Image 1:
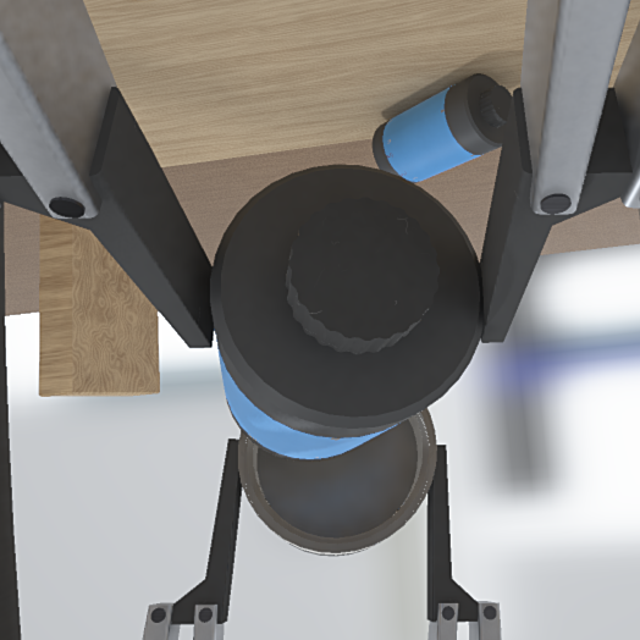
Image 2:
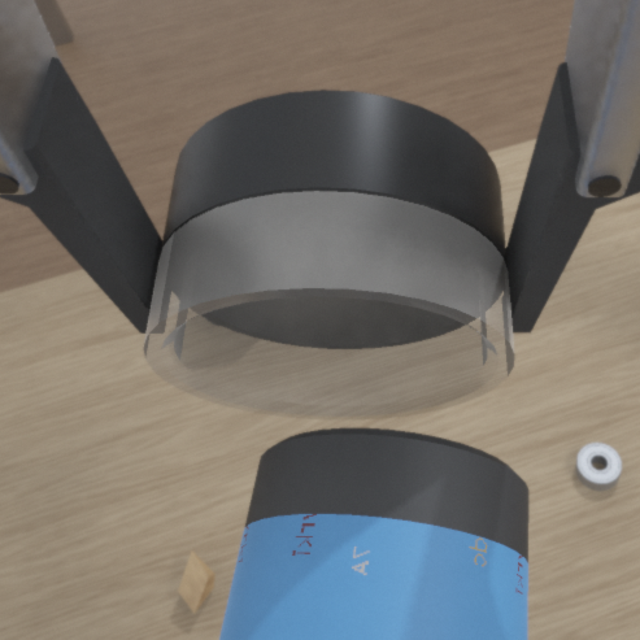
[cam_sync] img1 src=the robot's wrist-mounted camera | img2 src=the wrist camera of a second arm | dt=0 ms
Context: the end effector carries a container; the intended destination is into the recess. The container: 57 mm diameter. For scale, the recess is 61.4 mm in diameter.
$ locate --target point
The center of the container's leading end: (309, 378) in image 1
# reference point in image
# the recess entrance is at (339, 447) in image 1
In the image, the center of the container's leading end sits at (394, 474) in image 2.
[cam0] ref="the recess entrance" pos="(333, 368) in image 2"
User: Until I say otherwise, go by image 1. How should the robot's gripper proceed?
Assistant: Tilt the container's back end 7° left and 5° up in the image, pivoting on its leading end. Shift the container 12.1 mm right and 20.9 mm down in the image. Then guide it straight in.
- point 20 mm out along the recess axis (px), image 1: (340, 437)
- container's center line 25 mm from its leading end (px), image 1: (316, 364)
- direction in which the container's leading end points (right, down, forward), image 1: [-0.27, 0.30, 0.92]
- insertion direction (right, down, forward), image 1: [-0.15, 0.39, 0.91]
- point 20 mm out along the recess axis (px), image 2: (328, 471)
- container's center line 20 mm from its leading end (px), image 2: (382, 573)
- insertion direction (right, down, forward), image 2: [-0.01, -0.88, 0.47]
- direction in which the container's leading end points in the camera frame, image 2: [0.10, -0.83, 0.55]
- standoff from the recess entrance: 16.1 mm
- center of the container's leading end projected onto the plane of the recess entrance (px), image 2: (394, 401)
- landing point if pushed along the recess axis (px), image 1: (310, 390)
